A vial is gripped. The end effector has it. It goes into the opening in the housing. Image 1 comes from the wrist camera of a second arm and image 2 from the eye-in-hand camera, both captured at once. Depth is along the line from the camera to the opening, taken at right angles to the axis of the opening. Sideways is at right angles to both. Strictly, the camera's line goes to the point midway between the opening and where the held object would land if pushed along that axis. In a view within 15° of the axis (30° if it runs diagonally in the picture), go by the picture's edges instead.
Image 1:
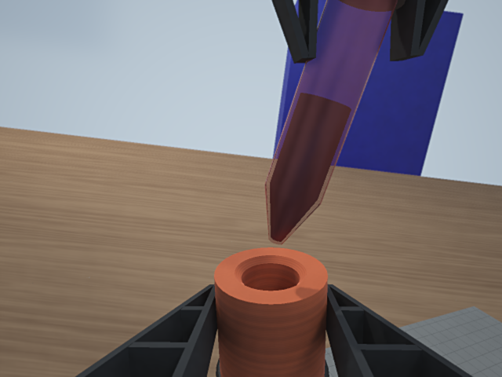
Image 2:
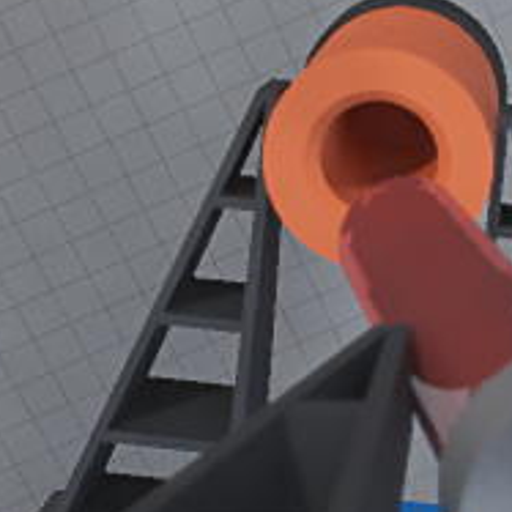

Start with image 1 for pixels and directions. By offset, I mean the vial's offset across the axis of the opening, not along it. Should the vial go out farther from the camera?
Yes

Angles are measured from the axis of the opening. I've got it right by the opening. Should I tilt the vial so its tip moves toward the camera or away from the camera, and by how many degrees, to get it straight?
Tip away from the camera, 3°

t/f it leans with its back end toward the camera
false

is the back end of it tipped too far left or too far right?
right

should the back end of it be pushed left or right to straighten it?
left

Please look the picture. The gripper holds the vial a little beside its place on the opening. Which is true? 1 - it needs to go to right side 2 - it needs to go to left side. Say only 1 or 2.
2

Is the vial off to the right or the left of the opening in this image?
The right
